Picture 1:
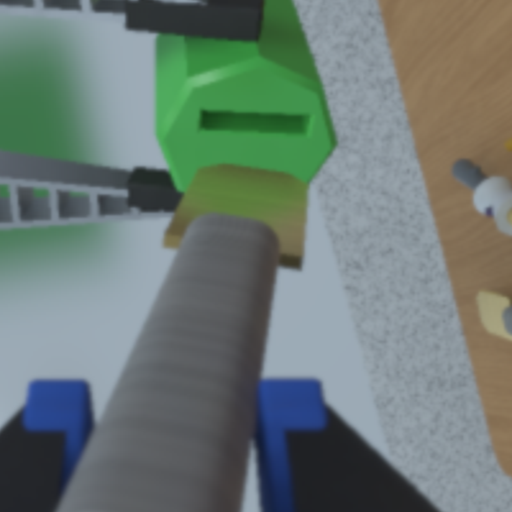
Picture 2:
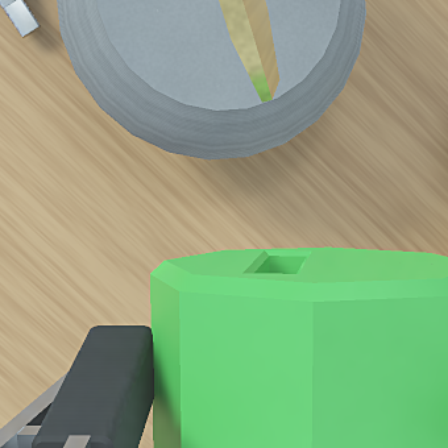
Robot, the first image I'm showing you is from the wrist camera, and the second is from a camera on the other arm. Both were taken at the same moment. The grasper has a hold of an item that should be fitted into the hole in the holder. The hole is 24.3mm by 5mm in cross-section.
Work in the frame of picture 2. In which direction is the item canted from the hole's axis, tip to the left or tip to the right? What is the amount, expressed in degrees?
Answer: 17° right
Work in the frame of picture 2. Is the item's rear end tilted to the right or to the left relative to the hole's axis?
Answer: left
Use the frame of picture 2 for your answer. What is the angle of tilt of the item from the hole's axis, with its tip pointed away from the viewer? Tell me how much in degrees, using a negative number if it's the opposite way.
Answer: +11
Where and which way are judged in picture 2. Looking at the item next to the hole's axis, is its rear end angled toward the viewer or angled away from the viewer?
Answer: toward
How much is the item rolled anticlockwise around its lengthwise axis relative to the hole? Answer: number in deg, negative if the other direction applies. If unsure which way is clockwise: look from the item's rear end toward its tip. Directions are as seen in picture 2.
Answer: -1
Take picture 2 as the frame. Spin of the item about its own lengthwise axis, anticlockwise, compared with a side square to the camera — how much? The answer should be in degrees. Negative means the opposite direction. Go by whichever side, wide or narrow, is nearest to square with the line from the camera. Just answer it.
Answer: -7
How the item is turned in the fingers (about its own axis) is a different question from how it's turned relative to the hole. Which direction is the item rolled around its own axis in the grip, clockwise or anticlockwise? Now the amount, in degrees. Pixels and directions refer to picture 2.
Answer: 7° clockwise
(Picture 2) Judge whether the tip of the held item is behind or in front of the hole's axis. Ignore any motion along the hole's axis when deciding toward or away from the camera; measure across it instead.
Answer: in front
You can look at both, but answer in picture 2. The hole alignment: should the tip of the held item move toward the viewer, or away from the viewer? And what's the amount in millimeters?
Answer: 2 mm away
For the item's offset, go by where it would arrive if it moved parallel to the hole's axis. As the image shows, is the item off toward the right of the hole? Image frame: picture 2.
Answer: No
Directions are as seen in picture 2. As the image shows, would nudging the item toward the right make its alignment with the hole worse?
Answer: No
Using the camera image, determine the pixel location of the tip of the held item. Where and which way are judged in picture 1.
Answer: (255, 170)
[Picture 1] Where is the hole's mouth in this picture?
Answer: (255, 124)
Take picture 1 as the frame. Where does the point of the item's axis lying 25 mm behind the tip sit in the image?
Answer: (244, 210)
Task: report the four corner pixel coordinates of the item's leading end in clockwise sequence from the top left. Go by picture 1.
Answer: (224, 163), (288, 172), (287, 178), (224, 168)
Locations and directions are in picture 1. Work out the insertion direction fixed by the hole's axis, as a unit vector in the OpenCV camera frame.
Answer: [0.00, -0.59, 0.81]
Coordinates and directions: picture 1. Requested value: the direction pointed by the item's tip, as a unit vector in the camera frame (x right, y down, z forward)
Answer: [0.20, -0.32, 0.93]
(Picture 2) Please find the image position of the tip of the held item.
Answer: (271, 90)
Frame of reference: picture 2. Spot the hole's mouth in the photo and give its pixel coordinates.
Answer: (280, 261)
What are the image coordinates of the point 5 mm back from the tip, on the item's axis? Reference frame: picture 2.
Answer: (258, 48)
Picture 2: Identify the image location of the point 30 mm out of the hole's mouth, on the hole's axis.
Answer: (281, 5)
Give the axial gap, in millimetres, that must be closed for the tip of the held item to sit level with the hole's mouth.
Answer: 20 mm
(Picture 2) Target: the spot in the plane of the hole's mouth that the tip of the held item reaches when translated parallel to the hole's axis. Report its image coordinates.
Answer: (271, 262)
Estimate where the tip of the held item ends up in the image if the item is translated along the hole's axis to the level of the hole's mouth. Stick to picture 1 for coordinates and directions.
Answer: (246, 120)
